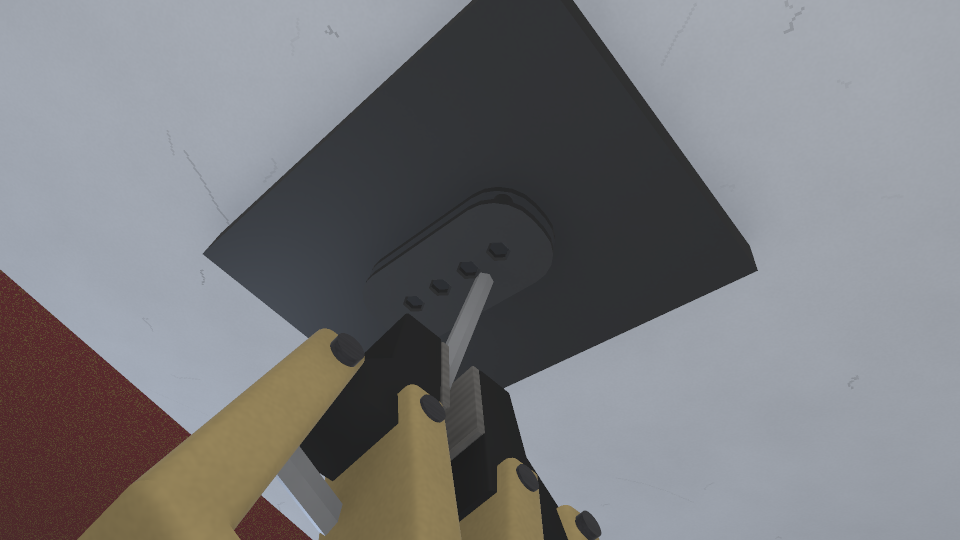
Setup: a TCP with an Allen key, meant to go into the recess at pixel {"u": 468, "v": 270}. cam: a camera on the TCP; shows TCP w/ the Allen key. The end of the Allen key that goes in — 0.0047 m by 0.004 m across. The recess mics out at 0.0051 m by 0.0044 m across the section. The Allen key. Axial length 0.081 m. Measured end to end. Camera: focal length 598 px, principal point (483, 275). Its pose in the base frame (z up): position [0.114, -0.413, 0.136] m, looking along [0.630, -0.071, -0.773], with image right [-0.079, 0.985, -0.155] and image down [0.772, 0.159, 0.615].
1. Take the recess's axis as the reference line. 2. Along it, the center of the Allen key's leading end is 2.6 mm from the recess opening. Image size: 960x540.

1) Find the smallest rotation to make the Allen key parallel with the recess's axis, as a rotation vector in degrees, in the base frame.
[-4, 8, 0]
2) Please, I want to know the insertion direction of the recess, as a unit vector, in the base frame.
[0.00, 0.00, -1.00]
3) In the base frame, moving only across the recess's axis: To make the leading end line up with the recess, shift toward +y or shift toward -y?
-y
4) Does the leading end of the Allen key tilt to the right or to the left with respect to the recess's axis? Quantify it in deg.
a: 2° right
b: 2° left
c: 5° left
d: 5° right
d
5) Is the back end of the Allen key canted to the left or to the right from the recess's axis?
left
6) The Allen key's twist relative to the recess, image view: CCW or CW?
CW
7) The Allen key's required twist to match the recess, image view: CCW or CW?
CCW
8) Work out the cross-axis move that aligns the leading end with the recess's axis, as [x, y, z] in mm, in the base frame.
[-0.1, -4.7, 0.0]
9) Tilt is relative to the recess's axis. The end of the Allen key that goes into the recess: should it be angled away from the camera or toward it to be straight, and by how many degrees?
Toward the camera, 7°
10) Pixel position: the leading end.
(484, 279)
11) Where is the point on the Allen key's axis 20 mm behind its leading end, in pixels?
(465, 324)
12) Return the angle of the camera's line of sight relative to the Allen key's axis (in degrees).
33
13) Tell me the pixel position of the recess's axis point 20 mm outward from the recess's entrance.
(452, 323)
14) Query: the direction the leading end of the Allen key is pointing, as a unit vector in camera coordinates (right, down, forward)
[0.21, -0.49, 0.84]
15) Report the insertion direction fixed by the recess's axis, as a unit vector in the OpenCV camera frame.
[0.16, -0.62, 0.77]
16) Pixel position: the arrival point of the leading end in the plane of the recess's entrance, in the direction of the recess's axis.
(486, 273)
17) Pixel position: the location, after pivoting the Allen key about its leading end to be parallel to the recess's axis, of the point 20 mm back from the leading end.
(470, 334)
